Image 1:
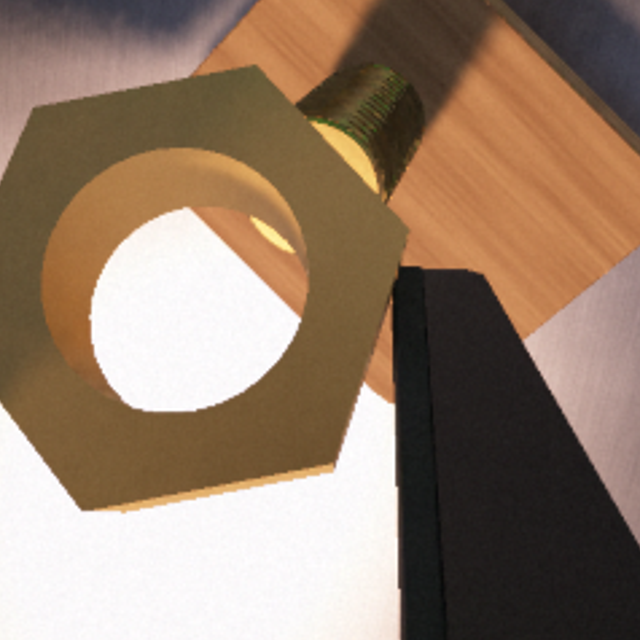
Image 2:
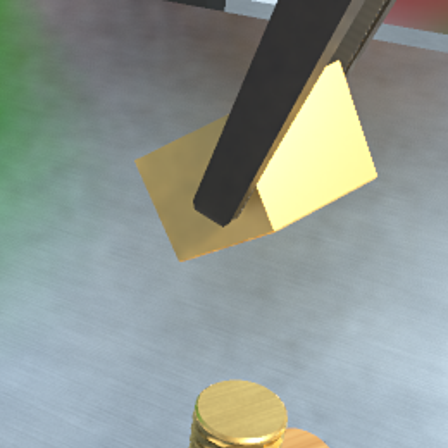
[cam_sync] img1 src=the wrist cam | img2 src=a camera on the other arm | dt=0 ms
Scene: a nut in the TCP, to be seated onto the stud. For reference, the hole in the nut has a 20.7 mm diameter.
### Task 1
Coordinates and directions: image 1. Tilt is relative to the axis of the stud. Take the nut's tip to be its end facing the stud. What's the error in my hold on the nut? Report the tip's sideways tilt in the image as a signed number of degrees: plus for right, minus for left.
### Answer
-9°
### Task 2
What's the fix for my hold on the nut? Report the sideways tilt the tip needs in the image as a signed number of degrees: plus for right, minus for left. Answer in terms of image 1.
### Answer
9°
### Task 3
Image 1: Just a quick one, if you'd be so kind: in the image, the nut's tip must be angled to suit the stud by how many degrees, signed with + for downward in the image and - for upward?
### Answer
-33°
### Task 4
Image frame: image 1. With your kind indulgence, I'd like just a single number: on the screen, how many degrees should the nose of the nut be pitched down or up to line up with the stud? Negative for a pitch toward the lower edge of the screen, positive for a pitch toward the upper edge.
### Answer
+33°
